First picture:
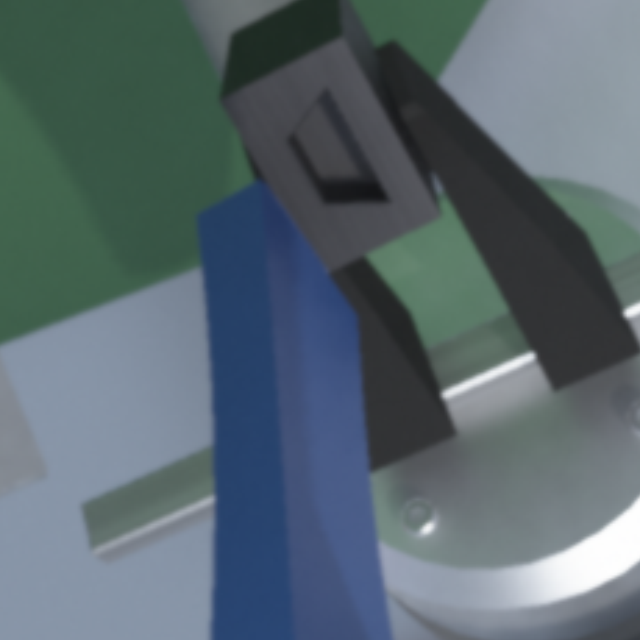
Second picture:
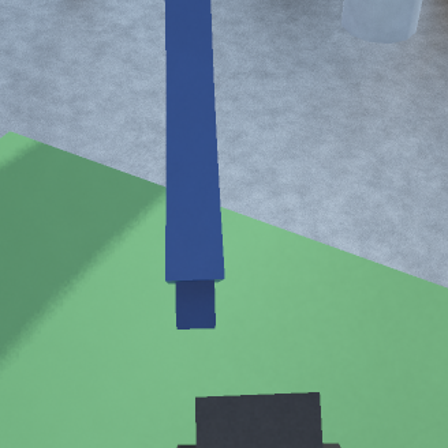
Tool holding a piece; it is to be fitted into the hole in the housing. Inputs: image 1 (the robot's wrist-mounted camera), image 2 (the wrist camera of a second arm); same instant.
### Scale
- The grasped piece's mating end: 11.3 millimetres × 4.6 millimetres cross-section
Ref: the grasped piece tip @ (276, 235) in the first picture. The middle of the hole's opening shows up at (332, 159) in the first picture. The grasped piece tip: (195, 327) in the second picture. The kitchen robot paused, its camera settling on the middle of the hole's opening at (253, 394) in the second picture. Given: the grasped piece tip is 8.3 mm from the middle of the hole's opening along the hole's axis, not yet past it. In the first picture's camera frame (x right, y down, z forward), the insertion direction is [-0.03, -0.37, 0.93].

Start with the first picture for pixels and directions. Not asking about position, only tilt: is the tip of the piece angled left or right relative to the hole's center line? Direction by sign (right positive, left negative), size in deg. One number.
-3

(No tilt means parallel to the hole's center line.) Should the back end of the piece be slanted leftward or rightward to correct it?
It should be slanted leftward.

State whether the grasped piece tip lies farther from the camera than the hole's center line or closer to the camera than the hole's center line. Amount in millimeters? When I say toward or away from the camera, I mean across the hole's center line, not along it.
farther, 5 mm

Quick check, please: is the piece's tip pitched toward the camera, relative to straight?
Yes

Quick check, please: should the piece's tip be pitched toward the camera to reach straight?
No

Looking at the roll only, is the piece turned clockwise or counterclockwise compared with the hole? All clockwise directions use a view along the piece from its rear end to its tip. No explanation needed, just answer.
counterclockwise

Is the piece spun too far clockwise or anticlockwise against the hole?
anticlockwise
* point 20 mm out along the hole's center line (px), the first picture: (336, 241)
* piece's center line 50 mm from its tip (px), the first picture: (308, 620)
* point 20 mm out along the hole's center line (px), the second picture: (247, 235)
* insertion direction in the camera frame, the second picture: [0.04, 0.97, -0.24]
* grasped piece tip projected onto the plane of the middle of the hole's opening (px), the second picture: (196, 397)
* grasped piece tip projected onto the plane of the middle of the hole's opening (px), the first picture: (277, 202)

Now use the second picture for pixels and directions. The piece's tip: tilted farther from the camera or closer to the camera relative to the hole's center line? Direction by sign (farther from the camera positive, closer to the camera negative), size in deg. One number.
+8
